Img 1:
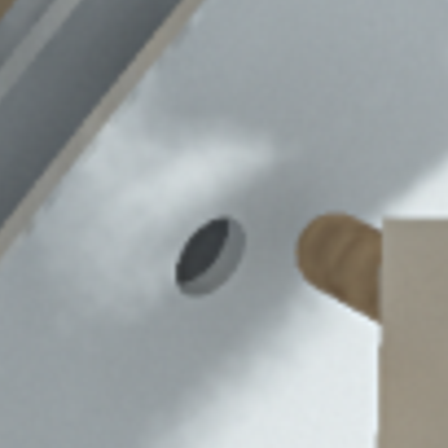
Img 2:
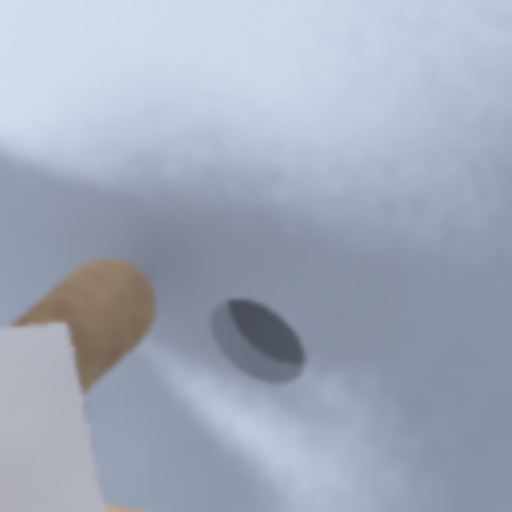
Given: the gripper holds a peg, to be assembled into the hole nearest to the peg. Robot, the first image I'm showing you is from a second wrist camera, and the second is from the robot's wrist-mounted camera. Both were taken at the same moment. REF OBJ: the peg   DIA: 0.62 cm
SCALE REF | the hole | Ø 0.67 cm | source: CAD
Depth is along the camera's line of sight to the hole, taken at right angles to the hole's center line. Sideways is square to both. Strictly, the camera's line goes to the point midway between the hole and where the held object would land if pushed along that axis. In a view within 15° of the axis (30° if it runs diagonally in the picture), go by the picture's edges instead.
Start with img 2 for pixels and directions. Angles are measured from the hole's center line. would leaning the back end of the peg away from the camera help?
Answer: no
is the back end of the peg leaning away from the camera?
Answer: yes
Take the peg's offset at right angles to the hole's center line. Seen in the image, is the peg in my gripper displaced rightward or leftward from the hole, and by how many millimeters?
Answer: Leftward, 8 mm
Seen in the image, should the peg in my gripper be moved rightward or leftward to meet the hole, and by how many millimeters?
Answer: Rightward, 8 mm
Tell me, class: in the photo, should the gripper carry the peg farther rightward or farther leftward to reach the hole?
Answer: It should carry it farther rightward.
